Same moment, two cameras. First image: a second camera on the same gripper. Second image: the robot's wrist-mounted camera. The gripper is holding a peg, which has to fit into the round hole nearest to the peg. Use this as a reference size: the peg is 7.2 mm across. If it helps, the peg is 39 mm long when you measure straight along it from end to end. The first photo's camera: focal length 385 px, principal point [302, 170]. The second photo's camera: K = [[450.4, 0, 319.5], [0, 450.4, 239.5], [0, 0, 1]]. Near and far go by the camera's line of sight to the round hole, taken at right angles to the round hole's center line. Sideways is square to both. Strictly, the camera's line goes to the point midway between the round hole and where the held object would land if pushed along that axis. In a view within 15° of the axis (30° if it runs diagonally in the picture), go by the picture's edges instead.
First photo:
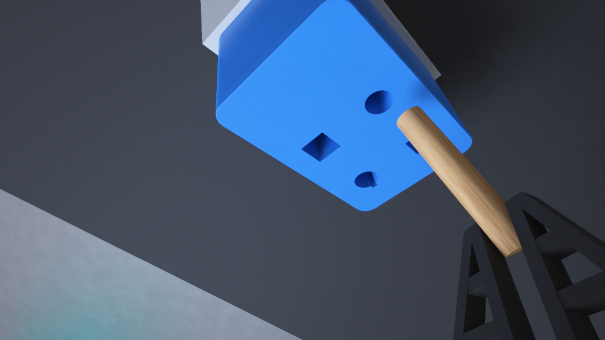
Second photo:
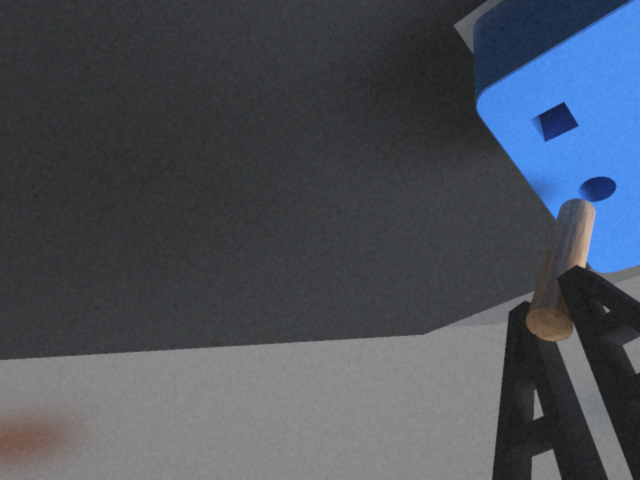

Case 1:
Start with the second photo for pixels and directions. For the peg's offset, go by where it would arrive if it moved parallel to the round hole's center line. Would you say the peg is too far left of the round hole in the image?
Yes

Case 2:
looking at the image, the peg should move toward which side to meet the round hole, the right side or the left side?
the right side

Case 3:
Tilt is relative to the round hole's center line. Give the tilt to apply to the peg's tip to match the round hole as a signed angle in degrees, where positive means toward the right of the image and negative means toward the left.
-11°

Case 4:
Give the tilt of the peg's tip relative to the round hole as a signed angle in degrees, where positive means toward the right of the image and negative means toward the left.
+11°

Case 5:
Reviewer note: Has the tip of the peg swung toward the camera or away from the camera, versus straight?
The tip has swung 17° away from the camera.

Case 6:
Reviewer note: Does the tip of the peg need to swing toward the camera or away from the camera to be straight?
The tip needs to swing 17° toward the camera.
